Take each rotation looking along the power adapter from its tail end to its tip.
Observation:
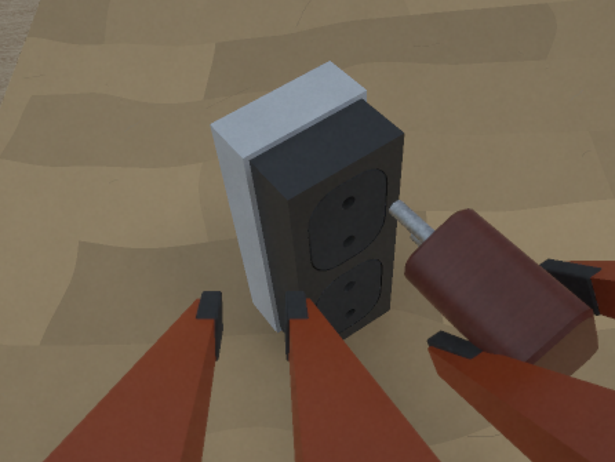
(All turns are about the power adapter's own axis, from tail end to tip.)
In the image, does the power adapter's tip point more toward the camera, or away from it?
Away

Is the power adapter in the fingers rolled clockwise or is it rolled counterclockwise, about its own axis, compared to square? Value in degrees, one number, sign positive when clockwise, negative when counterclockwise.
-27
